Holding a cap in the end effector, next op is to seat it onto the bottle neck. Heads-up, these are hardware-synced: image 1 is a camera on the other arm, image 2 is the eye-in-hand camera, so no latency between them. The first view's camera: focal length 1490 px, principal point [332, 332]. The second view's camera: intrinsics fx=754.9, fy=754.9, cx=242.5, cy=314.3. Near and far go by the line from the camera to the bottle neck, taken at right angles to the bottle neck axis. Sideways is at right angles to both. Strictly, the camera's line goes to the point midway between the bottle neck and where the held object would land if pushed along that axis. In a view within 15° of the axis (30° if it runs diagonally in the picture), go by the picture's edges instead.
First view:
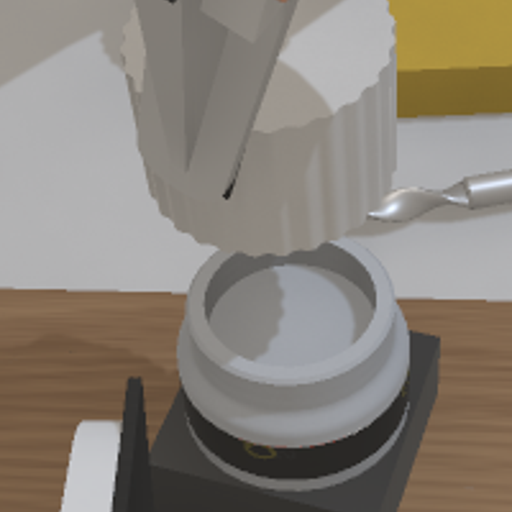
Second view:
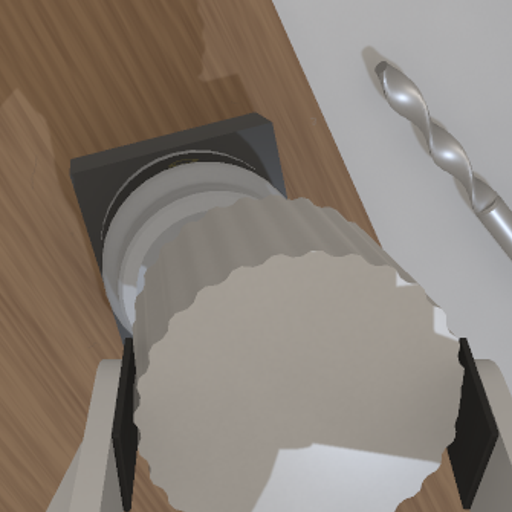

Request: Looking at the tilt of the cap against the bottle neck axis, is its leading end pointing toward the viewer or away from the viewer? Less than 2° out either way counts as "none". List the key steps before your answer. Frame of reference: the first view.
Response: If it were straight, the cap would be seen about 47° from end-on
It's seen about 44° from end-on
Its back end leans 47 - 44 = 3° toward the viewer, so its leading end points away from the viewer
=> away

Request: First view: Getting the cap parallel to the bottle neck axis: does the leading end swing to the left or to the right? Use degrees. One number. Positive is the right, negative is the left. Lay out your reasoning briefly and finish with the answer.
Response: Leading end at [271, 160]
10 mm back along its center line: [267, 122]
If it were straight, that would be at [268, 120]
The difference has a component of 1.3 px to the left
At about 5.53 px/mm, that's 1.3 / 5.53 = 0.2 mm
Its back end leans asin(0.2 / 10) = 1° that way, so its leading end points to the right
=> -1

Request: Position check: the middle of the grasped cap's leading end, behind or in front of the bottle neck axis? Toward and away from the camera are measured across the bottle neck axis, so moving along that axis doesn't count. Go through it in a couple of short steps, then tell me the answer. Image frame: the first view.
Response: The first view: leading end at [271, 160], bottle neck at [290, 299]
The second view: leading end at [266, 325], bottle neck at [217, 287]
Let g be the gap along the axis, d the offset away from the first view's camera, and s the offset to the right in the first view
s ≈ -1.7 mm
In the first view it looks 26.0 mm out along the axis: 0.66 g + 0.75 d = 26.0
In the second view it looks 5.1 mm across the axis (right is positive): 0.98 d + 0.19 s = 5.1
Solving: g = 33.1 mm, d = 5.5 mm
=> behind

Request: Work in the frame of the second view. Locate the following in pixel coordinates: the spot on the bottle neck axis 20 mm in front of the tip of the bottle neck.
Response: [233, 322]

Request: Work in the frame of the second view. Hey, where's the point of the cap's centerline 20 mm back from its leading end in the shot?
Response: [289, 377]

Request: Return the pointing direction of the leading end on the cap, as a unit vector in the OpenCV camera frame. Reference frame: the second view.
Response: [-0.14, -0.38, 0.92]

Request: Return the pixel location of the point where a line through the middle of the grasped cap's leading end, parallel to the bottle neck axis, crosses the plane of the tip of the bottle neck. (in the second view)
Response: [233, 267]

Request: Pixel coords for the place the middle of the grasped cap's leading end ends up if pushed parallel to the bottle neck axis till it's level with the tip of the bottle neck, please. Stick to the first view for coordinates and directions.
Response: [280, 279]
